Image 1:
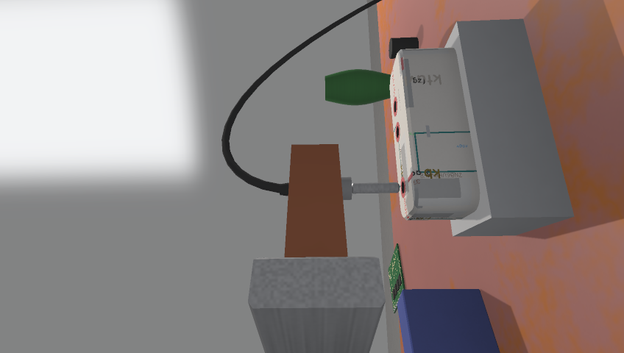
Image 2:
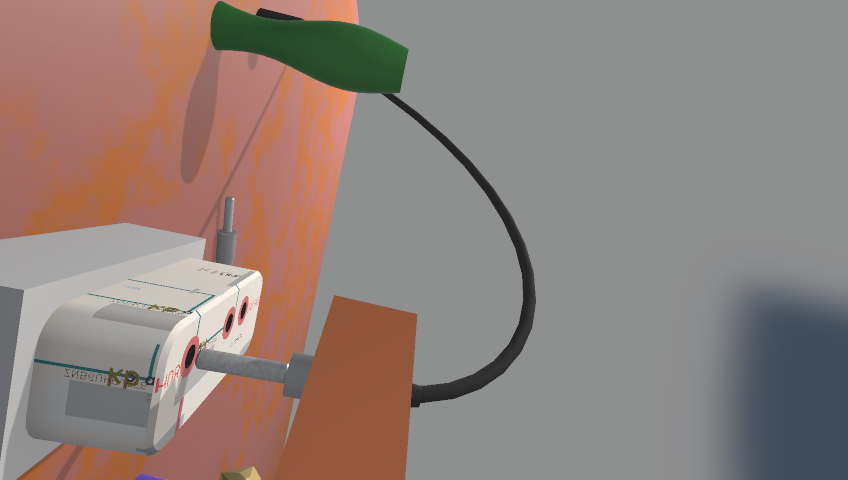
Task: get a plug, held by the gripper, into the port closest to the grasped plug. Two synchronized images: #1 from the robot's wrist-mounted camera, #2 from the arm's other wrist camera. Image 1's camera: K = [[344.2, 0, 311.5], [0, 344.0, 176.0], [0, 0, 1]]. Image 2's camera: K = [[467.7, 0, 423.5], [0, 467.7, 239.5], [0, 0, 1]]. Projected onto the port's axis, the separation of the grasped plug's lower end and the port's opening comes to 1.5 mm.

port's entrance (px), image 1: (403, 187)
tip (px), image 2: (197, 358)
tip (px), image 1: (398, 187)
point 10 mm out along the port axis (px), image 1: (376, 187)
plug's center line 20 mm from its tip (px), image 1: (345, 188)
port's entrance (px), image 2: (190, 356)
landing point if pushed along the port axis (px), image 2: (189, 356)
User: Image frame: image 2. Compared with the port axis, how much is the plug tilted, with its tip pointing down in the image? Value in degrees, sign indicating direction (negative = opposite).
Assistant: 0
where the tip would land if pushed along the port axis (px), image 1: (403, 187)
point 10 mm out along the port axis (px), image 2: (241, 365)
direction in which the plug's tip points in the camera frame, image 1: [1.00, -0.02, -0.04]
